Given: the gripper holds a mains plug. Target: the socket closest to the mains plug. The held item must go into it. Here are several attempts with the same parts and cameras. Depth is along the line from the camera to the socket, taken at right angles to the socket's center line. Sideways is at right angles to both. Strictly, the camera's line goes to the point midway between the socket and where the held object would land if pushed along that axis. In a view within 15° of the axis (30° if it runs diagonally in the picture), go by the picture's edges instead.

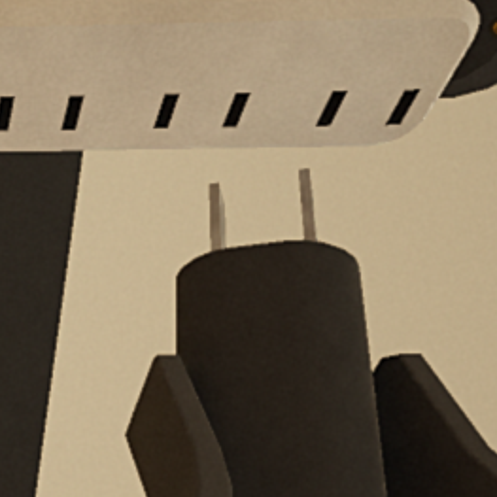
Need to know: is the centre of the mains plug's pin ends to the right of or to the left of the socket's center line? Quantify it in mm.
2.1 mm right

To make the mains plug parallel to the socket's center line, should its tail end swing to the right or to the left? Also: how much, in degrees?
18° right

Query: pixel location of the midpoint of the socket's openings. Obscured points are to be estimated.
[201, 110]

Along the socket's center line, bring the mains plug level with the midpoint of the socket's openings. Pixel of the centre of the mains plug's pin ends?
[209, 100]

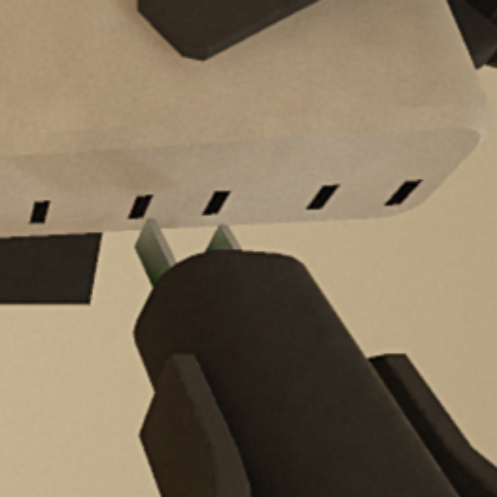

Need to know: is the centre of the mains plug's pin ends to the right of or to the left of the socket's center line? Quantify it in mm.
0.7 mm left

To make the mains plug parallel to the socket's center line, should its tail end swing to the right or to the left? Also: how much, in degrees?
10° left

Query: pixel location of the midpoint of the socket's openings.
[177, 205]

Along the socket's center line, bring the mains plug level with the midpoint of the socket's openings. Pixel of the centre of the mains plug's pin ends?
[174, 211]

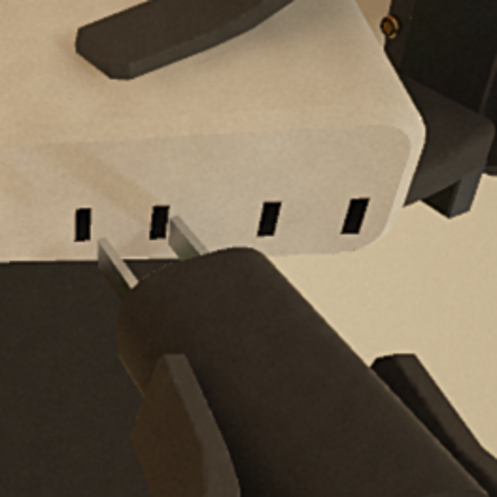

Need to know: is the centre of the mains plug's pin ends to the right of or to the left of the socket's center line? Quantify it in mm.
2.3 mm right

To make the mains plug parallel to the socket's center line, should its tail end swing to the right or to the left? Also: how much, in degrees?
20° left

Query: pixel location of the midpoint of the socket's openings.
[120, 223]

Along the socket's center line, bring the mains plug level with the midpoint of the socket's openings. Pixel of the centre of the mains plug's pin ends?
[134, 228]
